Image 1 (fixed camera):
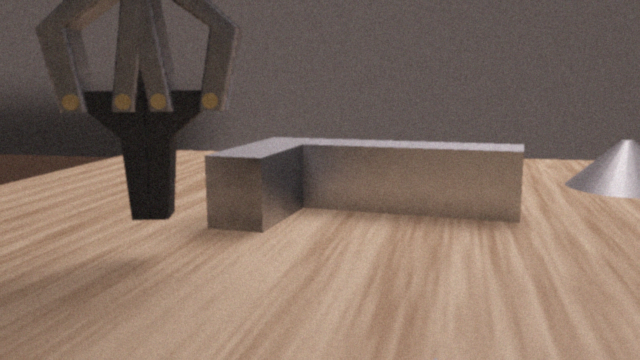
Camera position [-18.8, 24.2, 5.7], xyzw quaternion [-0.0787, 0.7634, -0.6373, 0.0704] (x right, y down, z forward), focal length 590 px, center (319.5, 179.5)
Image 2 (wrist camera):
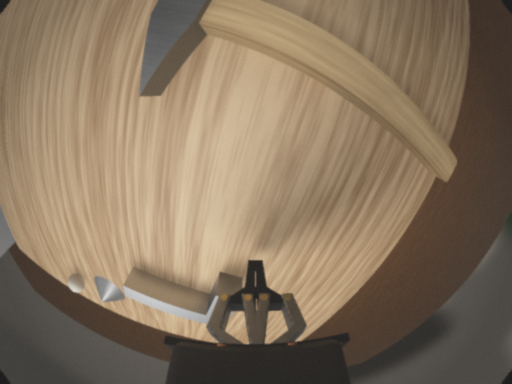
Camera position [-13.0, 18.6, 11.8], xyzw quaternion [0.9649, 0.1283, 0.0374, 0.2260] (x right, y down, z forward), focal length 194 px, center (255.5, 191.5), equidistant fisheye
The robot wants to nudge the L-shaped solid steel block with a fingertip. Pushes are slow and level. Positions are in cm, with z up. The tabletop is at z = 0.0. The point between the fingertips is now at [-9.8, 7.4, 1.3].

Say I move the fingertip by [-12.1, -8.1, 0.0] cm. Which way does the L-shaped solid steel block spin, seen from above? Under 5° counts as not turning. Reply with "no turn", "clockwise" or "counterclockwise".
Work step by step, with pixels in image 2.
The push goes from [255, 264] to [129, 283].
In image 2, it goes mostly left.
The center of mass is at [188, 299].
The push's line passes above the center of mass.
Pushing left, above the center of mass, turns it counterclockwise.
Answer: counterclockwise
